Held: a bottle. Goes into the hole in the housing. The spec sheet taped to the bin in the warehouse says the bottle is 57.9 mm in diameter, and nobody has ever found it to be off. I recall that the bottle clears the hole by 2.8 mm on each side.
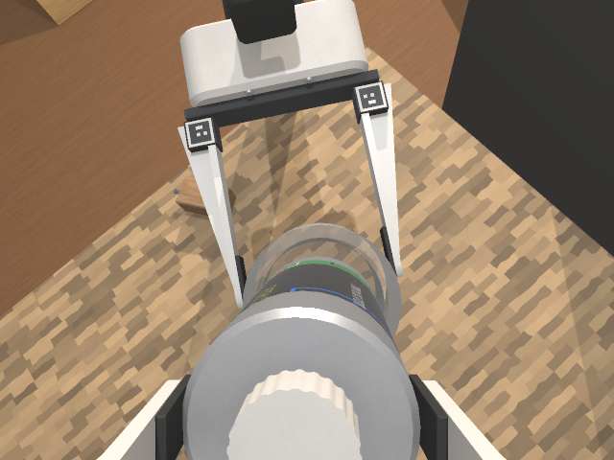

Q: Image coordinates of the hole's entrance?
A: (321, 304)
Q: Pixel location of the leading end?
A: (317, 315)
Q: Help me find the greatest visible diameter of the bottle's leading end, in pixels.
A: 113 px
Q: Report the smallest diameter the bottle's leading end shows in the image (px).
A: 110 px
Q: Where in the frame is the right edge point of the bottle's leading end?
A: (374, 316)
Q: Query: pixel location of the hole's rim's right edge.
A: (384, 304)
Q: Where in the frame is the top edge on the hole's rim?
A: (321, 241)
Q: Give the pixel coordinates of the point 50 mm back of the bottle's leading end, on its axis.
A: (312, 345)
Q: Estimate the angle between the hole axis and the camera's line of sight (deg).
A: 10.6°
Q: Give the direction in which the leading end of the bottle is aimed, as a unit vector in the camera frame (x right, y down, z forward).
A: [0.08, -0.04, 1.00]
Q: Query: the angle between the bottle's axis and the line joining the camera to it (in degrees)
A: 13.1°
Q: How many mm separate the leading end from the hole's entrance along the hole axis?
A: Unclear when looking along the axis: about 7 to 33 mm. A side view would help.
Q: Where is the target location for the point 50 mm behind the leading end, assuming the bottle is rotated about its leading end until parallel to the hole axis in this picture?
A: (318, 343)
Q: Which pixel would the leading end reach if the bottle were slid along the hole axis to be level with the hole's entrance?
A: (317, 310)
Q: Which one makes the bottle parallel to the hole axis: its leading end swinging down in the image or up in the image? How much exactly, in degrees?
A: down, 1.0°
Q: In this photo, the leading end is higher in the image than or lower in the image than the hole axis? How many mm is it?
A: lower, 3.2 mm
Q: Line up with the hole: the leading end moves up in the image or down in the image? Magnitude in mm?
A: up, 3.2 mm
